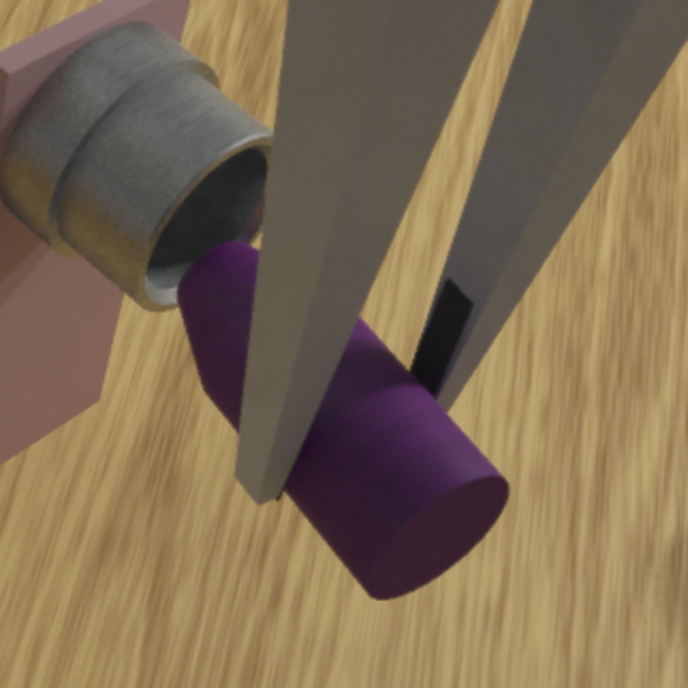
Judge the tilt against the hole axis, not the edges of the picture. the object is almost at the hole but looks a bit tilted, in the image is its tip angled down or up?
its tip is angled up.

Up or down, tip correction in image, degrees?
Down 9°

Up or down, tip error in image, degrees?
Up 9°

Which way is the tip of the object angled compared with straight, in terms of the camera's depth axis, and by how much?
Away from the camera, 7°

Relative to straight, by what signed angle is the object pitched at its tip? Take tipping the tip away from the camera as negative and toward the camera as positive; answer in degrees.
-7°

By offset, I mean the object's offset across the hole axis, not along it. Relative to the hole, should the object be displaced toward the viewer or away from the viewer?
Away from the viewer

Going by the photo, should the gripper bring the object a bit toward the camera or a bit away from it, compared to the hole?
A bit away from the camera, 2 mm.

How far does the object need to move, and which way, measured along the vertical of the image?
6 mm toward the top

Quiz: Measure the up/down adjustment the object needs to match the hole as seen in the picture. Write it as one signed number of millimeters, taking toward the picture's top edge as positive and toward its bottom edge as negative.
+6 mm
